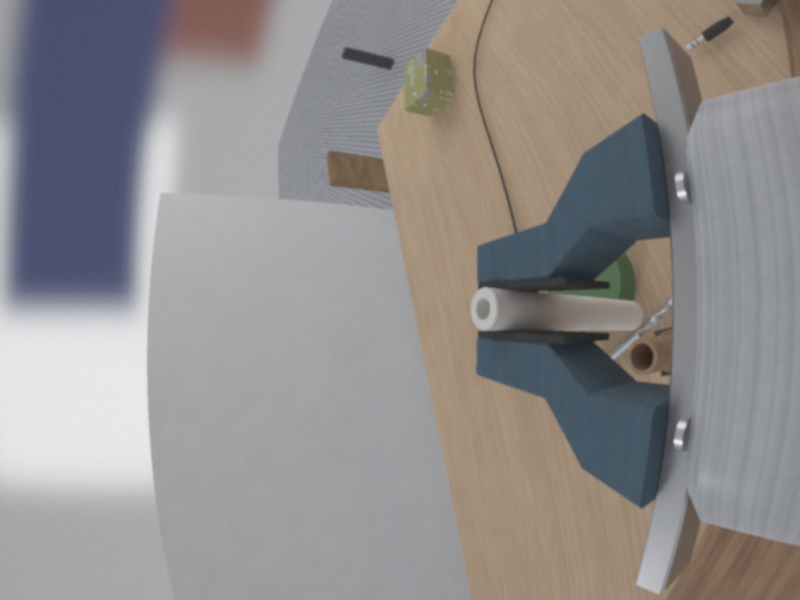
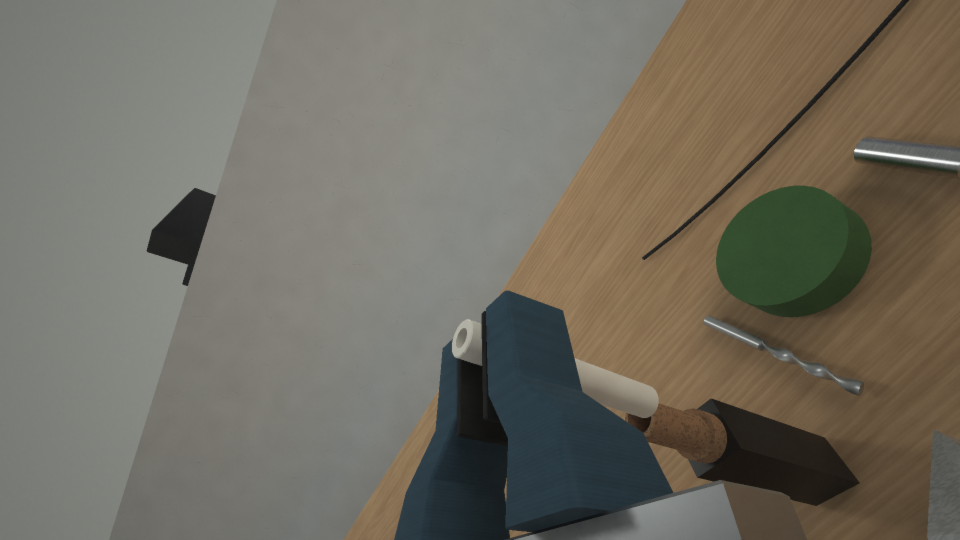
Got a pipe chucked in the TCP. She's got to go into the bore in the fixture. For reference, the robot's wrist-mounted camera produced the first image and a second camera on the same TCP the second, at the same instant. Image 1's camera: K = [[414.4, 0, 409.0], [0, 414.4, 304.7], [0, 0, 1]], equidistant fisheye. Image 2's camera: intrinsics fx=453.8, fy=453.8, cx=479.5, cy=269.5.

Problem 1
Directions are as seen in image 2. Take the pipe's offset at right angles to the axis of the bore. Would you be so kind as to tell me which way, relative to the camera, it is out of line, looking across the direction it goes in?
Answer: Toward the camera
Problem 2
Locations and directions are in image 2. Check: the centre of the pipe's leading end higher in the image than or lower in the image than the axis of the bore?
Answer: higher
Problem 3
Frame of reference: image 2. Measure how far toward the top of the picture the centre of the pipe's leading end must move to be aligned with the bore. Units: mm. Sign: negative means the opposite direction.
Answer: -5.1
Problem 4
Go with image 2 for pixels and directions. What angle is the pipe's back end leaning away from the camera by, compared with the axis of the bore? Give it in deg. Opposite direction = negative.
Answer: -2
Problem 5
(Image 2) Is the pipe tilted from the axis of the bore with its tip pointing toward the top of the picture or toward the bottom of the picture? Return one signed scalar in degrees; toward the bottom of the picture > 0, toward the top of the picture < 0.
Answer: 1
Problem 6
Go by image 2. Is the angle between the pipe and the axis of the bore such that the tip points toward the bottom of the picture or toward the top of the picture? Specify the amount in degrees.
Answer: 1° down
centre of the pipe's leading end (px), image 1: (630, 315)
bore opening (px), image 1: (641, 356)
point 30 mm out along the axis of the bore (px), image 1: (591, 366)
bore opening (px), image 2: (639, 418)
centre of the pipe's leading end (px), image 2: (645, 401)
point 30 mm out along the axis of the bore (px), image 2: (563, 396)
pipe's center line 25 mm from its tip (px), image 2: (577, 378)
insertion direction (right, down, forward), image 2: [0.86, 0.34, 0.39]
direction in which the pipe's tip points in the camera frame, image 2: [0.84, 0.36, 0.41]
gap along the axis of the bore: 12.9 mm
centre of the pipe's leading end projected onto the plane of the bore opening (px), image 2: (677, 411)
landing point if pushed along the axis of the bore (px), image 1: (649, 315)
